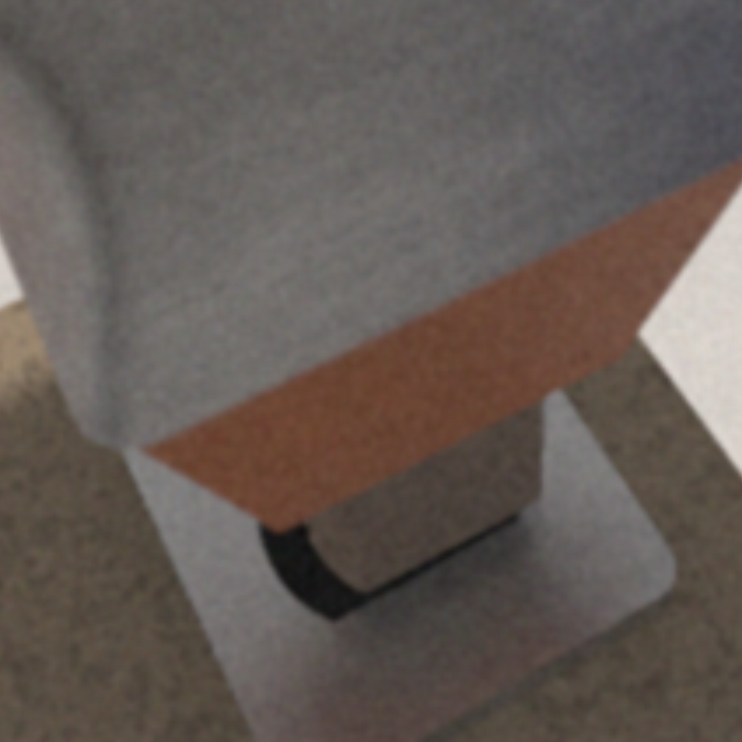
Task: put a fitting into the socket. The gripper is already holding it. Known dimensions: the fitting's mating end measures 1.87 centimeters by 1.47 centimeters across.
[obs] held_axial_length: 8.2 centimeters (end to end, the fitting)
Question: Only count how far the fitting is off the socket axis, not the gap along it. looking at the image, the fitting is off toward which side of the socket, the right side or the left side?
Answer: the right side
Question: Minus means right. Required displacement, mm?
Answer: 2.7 mm
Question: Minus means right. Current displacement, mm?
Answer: -2.7 mm
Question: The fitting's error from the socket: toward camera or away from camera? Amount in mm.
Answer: Toward camera, 1.7 mm.
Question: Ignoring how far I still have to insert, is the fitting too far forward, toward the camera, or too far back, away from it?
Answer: It's too far forward.
